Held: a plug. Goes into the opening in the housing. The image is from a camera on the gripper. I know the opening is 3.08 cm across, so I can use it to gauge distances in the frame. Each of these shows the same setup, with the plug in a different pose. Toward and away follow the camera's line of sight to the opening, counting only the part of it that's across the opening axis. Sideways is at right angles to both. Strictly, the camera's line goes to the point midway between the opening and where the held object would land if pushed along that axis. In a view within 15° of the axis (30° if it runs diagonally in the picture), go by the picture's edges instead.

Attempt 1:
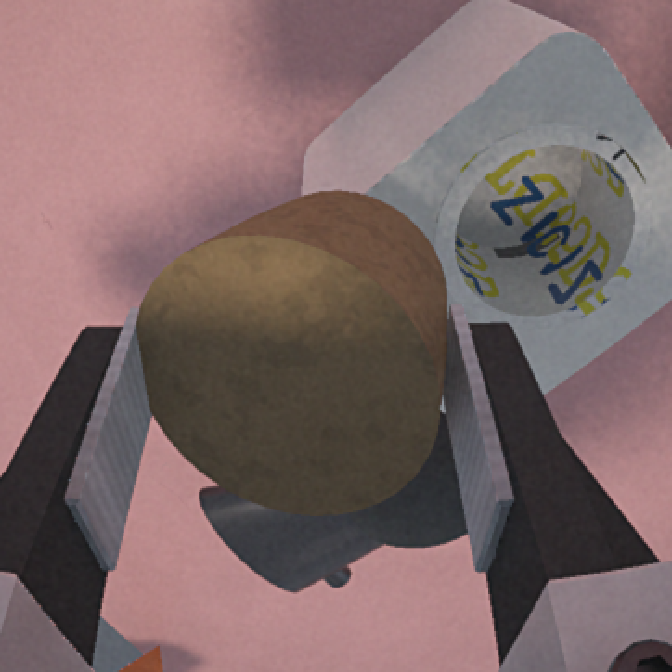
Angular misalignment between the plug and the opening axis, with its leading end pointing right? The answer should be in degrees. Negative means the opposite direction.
+12
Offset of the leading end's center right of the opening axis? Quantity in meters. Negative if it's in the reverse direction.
-0.0306
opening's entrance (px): (548, 236)

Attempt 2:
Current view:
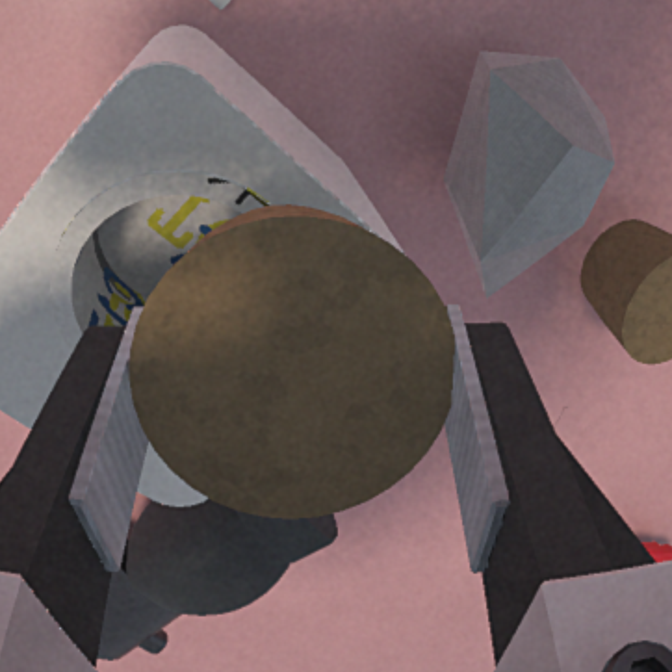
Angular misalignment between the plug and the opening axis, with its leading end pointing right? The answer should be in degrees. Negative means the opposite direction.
+4
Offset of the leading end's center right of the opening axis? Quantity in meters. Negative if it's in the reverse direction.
+0.0142
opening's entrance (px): (179, 299)
